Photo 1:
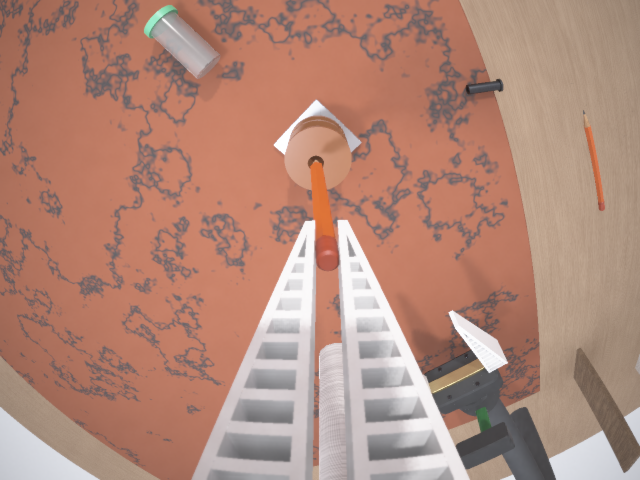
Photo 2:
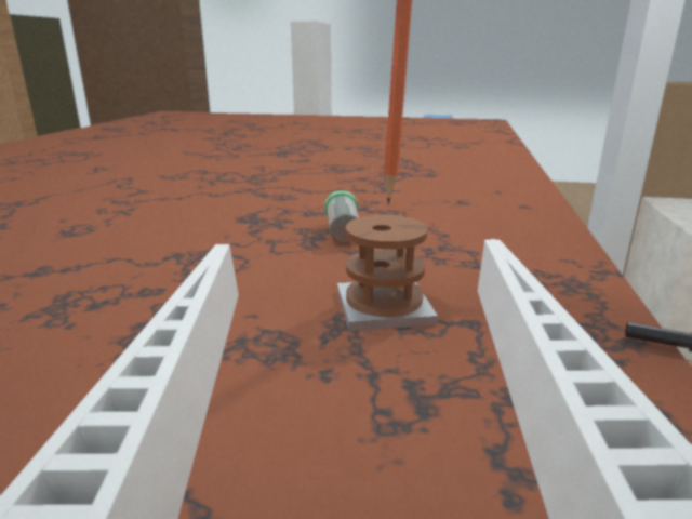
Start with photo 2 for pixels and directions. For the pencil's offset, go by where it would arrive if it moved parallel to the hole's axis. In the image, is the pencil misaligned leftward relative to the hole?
No
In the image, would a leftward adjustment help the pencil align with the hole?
Yes
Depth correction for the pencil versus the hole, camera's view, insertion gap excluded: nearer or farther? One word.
nearer
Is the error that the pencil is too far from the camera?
Yes
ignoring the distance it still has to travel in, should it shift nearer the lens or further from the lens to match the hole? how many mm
nearer the lens, 5.4 mm
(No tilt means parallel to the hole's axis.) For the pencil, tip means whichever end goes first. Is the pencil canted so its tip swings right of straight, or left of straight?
Left
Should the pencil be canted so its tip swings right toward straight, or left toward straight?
Right
